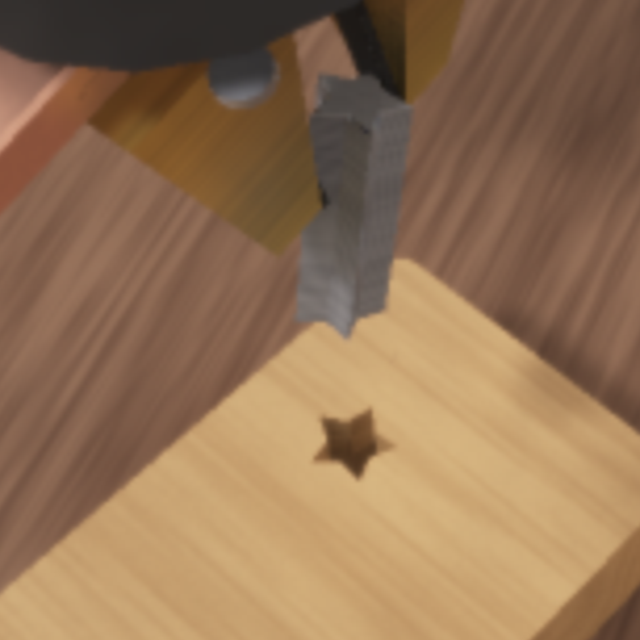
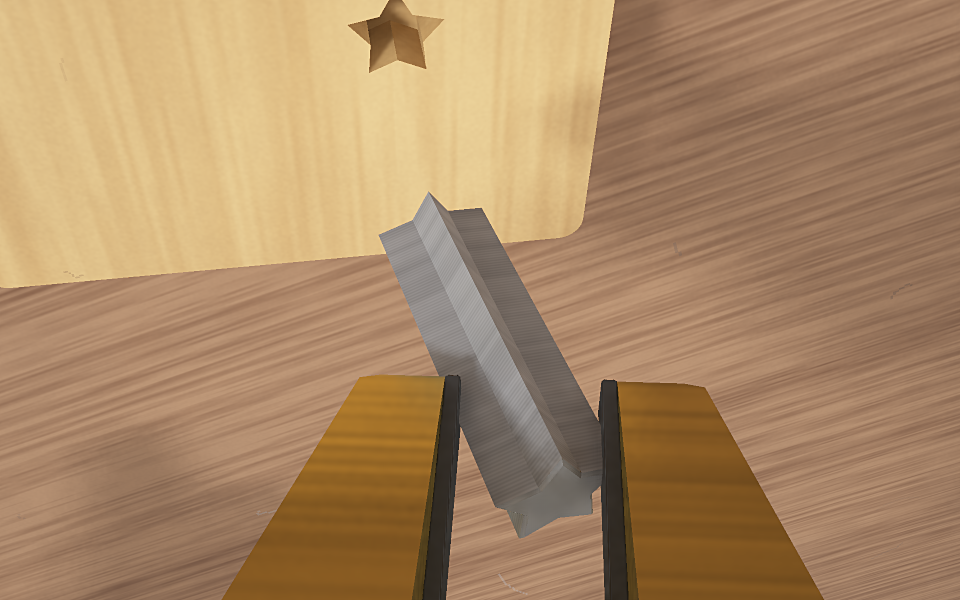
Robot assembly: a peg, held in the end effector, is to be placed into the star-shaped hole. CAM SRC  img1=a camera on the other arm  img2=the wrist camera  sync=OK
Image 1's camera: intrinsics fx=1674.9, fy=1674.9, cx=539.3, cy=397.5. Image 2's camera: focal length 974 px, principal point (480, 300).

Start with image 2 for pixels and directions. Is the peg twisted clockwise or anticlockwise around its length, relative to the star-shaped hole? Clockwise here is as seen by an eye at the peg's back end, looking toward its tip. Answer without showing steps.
anticlockwise
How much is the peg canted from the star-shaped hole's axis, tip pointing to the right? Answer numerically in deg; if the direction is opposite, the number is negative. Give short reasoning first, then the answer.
Tip at (430, 231)
30 mm back along its center line: (545, 468)
If it were straight, that would be at (478, 481)
The difference has a component of 68.3 px to the right
At about 12.24 px/mm, that's 68.3 / 12.24 = 5.6 mm
Its back end leans asin(5.6 / 30) = 11° that way, so its tip points to the left
Answer: -11
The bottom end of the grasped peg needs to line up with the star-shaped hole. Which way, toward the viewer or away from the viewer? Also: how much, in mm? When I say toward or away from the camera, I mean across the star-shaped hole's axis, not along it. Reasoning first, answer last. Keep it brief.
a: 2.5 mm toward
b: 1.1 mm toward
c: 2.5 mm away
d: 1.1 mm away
Image 2: tip at (430, 231), star-shaped hole at (396, 36)
Image 1: tip at (337, 306), star-shaped hole at (351, 442)
Let g be the gap along the axis, d the offset away from image 2's camera, and s the offset to the right in image 2
s ≈ -0.4 mm
In image 2 it looks 19.5 mm out along the axis: 0.53 g + 0.85 d = 19.5
In image 1 it looks 16.3 mm out along the axis: 0.49 g - 0.6 d + 0.63 s = 16.3
Solving: g = 35.1 mm, d = 1.1 mm
Answer: b
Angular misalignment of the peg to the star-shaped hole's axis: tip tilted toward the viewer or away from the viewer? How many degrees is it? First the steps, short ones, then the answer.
If it were straight, the peg would be seen about 43° from end-on
It's seen about 46° from end-on
Its back end leans 46 - 43 = 3° away from the viewer, so its tip points toward the viewer
Answer: toward, 3°
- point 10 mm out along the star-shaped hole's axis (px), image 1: (346, 406)
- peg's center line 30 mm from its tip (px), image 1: (356, 119)
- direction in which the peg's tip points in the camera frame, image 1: [-0.16, 0.61, 0.77]
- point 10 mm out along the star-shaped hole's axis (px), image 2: (405, 81)
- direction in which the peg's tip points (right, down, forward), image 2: [-0.35, -0.69, 0.63]
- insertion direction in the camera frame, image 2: [-0.16, -0.72, 0.67]
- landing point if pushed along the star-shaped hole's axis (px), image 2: (394, 44)
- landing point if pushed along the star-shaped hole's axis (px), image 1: (356, 448)
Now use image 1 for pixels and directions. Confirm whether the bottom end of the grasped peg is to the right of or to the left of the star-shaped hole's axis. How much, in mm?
right, 0.5 mm
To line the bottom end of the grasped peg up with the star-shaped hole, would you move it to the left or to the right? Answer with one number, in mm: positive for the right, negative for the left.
-0.5
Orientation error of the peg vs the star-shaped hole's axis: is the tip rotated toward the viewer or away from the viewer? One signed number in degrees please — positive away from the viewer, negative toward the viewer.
-7
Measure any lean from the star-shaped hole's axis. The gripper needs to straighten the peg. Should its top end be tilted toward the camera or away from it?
toward
